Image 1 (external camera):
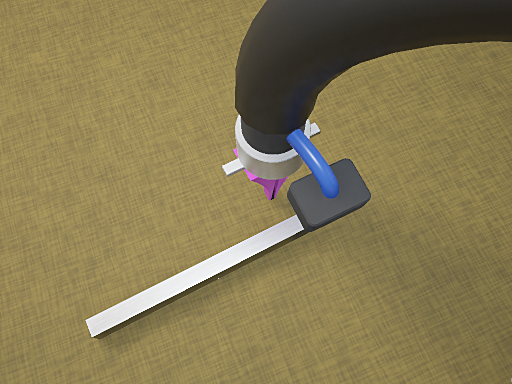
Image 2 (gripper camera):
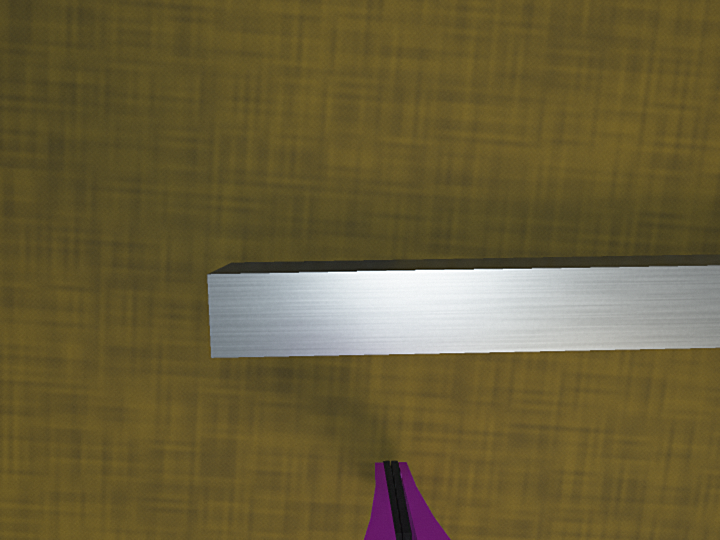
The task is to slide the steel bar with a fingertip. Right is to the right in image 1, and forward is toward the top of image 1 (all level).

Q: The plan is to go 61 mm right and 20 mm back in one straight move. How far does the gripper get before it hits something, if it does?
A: About 46 mm
